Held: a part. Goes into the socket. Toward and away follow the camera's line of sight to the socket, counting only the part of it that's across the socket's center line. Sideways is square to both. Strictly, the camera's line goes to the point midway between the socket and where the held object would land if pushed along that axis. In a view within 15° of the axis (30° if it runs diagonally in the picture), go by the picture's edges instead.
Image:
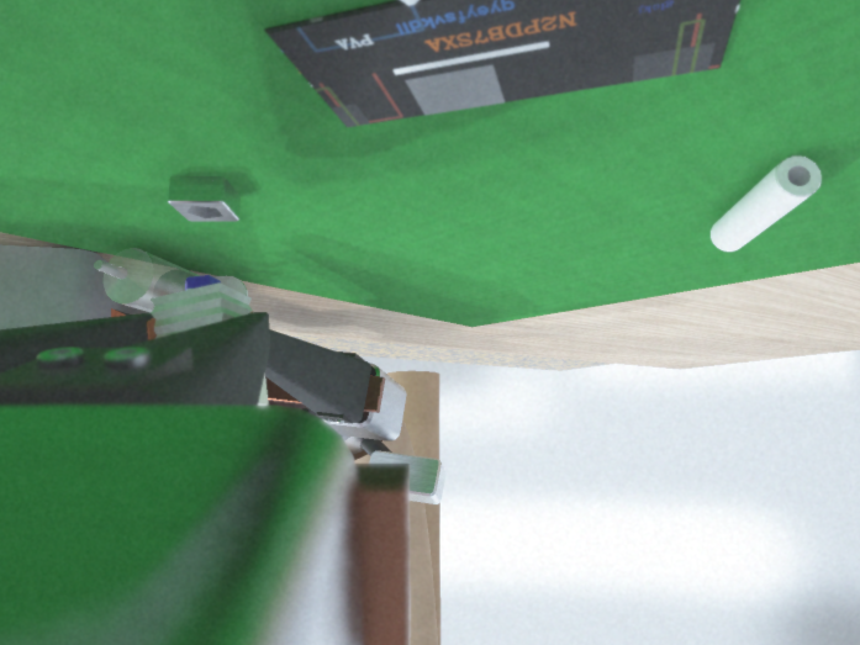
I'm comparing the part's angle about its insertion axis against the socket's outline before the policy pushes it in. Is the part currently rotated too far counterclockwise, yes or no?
Yes.
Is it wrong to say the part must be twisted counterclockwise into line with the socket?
Yes
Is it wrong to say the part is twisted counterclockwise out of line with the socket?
No
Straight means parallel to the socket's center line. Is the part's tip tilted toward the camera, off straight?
No.
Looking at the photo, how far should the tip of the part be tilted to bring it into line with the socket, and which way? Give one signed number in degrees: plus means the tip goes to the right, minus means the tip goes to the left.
8°
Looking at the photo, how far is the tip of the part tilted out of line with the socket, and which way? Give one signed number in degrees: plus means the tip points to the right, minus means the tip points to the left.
-8°
